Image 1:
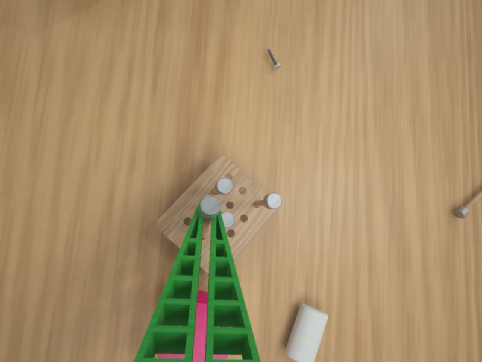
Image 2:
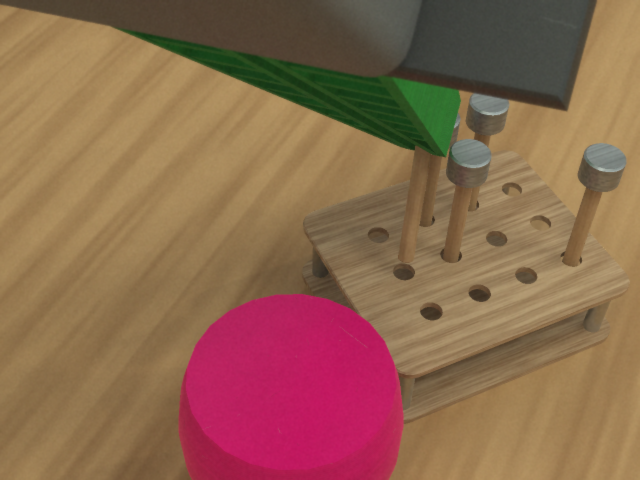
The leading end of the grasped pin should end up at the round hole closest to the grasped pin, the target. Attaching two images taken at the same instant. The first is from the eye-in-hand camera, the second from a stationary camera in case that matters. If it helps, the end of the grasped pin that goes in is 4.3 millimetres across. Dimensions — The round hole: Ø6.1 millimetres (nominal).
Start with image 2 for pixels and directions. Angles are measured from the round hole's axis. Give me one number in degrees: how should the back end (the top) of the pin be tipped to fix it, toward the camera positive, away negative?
+19°
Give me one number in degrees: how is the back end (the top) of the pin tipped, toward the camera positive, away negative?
-19°
